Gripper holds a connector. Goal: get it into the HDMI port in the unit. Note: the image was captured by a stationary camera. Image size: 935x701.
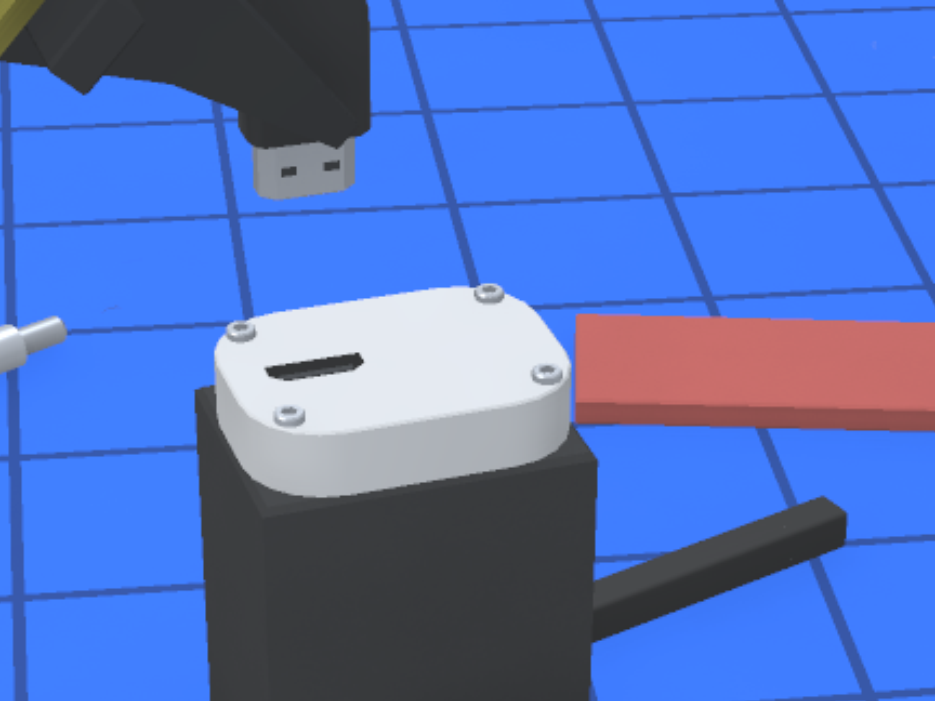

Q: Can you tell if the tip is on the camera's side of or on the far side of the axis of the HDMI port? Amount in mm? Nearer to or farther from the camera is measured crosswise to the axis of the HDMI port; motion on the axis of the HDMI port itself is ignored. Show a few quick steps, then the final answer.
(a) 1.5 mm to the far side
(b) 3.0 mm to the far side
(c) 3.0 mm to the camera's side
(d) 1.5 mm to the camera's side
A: Tip at (306, 189), HDMI port at (316, 367)
Gap along the axis ≈ 27.0 mm
Pushed straight in, it lands at (311, 357)
Its miss has a component of 10.4 px away from the camera
Scale that way ≈ 3.43 px/mm
Offset = 10.4 / 3.43 = 3.0 mm
Answer: b

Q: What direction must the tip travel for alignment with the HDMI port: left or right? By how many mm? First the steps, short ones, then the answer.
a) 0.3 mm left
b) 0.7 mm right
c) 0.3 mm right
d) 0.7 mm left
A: Tip at (306, 189), HDMI port at (316, 367)
Gap along the axis ≈ 27.0 mm
Pushed straight in, it lands at (311, 357)
Its miss has a component of 4.9 px left
Scale that way ≈ 6.94 px/mm
Offset = 4.9 / 6.94 = 0.7 mm
Answer: b
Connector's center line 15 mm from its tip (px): (303, 91)
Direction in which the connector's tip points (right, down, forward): [-0.04, 0.82, 0.57]
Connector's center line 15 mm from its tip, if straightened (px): (303, 91)
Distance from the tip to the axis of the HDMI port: 3.1 mm
